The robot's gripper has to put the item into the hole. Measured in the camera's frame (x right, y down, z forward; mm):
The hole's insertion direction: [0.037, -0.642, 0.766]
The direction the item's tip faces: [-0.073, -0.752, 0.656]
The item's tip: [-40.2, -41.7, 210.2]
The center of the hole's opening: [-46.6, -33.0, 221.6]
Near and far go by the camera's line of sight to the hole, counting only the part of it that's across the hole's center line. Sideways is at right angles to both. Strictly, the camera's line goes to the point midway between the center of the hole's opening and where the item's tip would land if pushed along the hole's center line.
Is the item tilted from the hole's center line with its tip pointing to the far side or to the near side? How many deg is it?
near side, 5.5 deg

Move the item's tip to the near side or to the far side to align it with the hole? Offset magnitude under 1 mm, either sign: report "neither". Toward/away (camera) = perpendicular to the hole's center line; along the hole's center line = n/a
far side

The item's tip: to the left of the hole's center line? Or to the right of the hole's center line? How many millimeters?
0 mm

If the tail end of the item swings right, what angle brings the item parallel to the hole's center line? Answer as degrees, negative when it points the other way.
-9.5
